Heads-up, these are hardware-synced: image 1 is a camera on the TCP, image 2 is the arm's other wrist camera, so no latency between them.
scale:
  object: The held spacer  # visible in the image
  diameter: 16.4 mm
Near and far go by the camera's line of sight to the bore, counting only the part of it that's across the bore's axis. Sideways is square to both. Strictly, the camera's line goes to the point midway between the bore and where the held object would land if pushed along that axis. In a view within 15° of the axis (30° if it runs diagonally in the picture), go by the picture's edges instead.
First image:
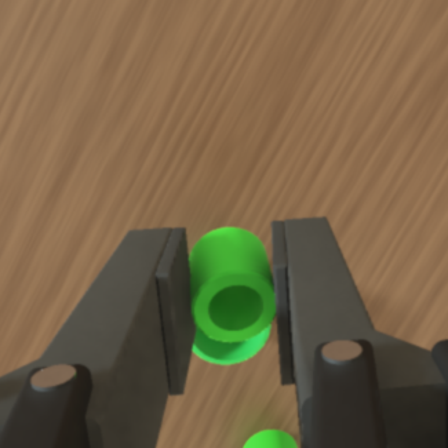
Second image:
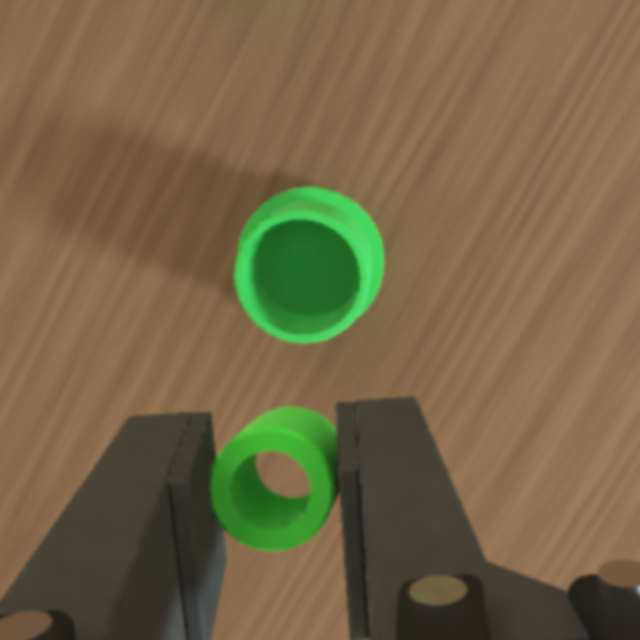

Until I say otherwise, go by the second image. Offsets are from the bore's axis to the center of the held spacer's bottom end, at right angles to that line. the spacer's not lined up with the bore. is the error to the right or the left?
to the right

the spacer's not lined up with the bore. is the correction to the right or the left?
to the left

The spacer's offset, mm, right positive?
8.5 mm

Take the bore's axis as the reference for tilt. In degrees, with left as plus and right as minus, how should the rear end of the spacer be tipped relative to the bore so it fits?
-6°

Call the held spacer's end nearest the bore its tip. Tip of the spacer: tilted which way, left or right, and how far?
6° to the right

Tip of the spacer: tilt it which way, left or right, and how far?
6° to the left

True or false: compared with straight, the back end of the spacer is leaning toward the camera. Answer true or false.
true

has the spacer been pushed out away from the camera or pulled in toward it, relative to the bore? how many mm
pushed out away from the camera, 22.8 mm

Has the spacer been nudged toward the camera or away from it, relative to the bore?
Away from it

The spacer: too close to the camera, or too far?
Too far
